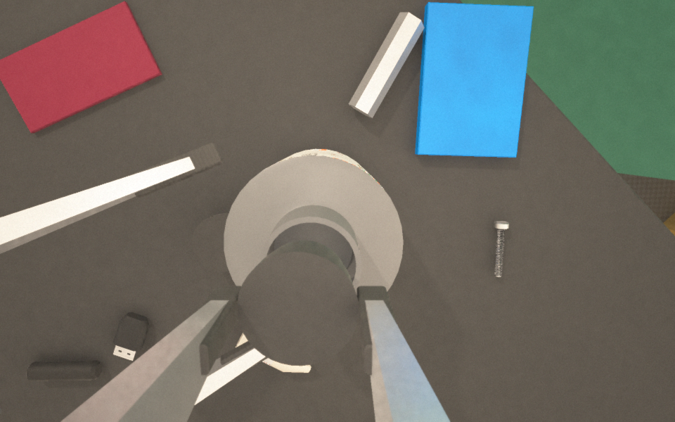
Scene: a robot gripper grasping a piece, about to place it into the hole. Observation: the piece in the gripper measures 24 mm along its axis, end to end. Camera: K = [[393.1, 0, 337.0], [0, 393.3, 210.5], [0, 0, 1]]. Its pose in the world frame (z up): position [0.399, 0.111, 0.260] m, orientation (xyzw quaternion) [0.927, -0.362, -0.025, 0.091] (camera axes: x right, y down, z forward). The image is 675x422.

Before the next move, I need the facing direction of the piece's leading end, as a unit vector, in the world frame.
[0.01, -0.01, -1.00]
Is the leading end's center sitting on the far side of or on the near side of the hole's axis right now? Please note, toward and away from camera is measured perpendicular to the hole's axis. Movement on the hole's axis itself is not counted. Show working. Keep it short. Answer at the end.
Leading end at [304, 281], hole at [310, 266]
Gap along the axis ≈ 9.9 mm
Pushed straight in, it lands at [306, 271]
Its miss has a component of 6.0 px to the far side
Scale that way ≈ 2.52 px/mm
Offset = 6.0 / 2.52 = 2.4 mm
So: Far side
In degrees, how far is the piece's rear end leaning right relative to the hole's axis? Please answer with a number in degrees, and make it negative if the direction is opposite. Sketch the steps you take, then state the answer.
Leading end at [304, 281]
20 mm back along its center line: [299, 305]
If it were straight, that would be at [300, 305]
The difference has a component of 1.3 px left
At about 3.3 px/mm, that's 1.3 / 3.3 = 0.4 mm
Its rear end leans asin(0.4 / 20) = 1° that way, so its leading end points right
So: -1
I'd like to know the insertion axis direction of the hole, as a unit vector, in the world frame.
[0.00, 0.00, -1.00]
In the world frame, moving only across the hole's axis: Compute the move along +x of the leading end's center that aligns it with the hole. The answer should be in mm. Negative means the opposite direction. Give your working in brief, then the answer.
Move right ≈ 1.4 mm, along [0.62, -0.79, 0.00]
Move to the far side ≈ -2.4 mm, along [-0.79, -0.62, 0.00]
x: 1.4 × 0.62 + -2.4 × -0.79 = 2.8 mm
So: 2.8
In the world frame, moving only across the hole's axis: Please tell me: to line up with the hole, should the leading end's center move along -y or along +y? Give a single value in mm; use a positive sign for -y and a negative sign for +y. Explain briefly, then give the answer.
Move right ≈ 1.4 mm, along [0.62, -0.79, 0.00]
Move to the far side ≈ -2.4 mm, along [-0.79, -0.62, 0.00]
y: 1.4 × -0.79 + -2.4 × -0.62 = 0.4 mm
So: -0.4
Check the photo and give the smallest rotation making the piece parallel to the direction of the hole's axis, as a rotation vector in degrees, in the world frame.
[1, 1, 0]
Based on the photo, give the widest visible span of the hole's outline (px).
90 px
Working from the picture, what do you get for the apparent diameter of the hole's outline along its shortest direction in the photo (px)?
86 px
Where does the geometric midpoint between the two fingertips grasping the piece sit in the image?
[300, 297]
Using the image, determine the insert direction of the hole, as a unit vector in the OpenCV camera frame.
[-0.02, -0.19, 0.98]
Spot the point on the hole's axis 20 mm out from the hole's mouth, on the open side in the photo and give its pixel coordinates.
[308, 286]
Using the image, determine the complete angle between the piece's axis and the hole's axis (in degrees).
1 degree
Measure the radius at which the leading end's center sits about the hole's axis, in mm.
2.8 mm
